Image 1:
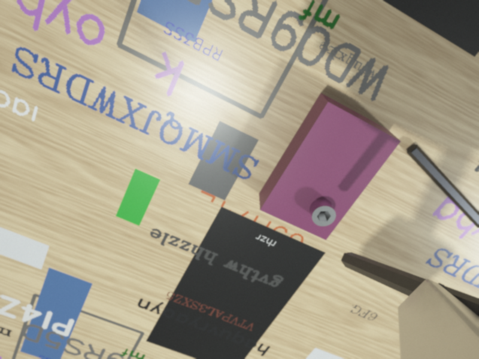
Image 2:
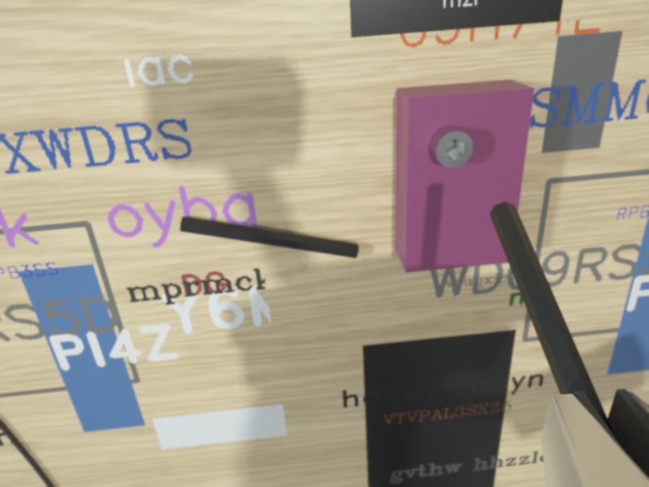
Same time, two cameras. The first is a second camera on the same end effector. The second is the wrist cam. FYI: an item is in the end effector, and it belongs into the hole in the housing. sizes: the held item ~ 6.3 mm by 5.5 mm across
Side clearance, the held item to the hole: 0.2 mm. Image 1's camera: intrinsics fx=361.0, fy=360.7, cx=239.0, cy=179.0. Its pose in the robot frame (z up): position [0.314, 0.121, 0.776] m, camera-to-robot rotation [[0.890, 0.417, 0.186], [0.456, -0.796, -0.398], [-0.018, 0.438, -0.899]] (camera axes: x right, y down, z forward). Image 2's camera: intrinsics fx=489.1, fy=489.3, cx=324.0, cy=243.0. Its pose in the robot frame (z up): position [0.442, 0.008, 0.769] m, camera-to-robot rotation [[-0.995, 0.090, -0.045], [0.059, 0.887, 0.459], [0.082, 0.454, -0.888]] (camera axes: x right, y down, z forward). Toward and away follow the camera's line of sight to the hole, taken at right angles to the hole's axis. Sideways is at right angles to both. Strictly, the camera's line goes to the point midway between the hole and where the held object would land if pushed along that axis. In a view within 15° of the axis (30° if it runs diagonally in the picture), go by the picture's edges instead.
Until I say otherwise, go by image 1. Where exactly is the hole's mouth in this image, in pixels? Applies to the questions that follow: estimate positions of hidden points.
[323, 216]
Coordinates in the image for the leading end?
[347, 259]
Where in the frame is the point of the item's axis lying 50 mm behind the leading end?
[440, 297]
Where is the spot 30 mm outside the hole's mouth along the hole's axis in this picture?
[337, 254]
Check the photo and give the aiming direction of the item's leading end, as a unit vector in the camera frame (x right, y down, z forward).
[-0.18, 0.02, 0.98]
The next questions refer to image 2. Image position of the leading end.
[501, 208]
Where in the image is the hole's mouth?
[454, 149]
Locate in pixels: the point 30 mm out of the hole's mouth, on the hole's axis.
[491, 182]
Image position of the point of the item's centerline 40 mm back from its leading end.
[565, 362]
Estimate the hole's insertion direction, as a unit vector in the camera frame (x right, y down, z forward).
[-0.08, -0.45, 0.89]
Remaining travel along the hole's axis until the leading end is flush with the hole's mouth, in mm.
37.7 mm
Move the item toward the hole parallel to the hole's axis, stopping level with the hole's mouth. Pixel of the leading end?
[453, 162]
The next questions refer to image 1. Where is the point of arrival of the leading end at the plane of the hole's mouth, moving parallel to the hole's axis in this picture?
[328, 210]
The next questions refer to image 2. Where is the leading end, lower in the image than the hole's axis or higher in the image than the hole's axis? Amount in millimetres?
lower, 4.0 mm
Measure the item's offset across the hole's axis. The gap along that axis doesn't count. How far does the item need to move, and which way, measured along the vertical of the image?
4.0 mm toward the top
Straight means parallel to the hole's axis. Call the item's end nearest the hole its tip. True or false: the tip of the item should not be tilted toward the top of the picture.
True
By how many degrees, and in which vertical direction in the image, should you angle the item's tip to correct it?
29° down
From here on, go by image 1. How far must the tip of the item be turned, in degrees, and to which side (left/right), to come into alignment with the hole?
21 degrees, right
